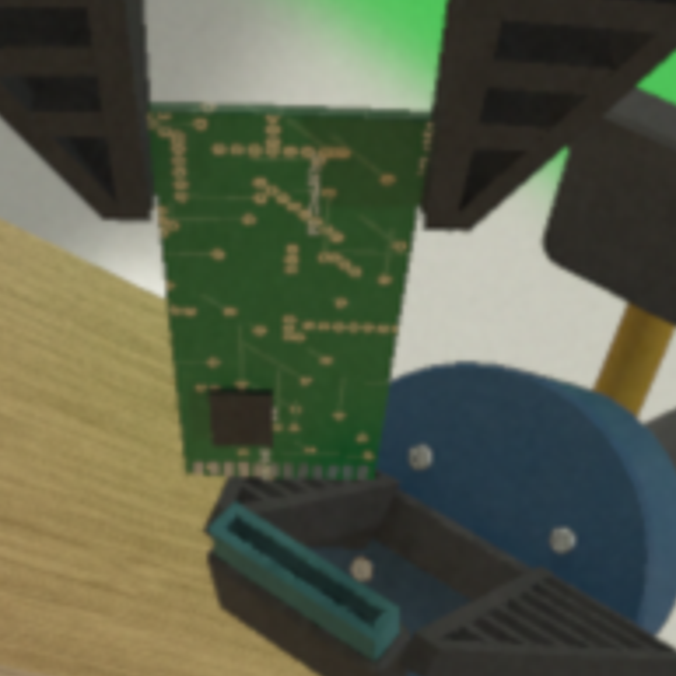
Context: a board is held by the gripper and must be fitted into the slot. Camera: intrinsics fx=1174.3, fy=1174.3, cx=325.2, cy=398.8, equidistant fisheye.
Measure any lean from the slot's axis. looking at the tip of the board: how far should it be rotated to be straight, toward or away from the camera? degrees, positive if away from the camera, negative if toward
-5°

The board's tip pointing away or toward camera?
away

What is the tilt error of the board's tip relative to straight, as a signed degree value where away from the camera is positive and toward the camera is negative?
+5°

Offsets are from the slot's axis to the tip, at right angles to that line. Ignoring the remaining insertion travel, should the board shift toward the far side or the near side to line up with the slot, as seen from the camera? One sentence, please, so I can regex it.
It should shift toward the near side.

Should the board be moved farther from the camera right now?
No

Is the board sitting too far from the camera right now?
Yes

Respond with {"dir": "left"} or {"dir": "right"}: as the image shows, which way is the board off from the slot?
{"dir": "left"}

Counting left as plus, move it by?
-1.2 mm

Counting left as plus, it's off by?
1.2 mm

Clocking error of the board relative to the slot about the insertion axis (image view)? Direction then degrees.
CCW 37 deg

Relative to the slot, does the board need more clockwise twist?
Yes.

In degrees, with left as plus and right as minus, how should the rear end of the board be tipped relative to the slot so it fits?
+5°
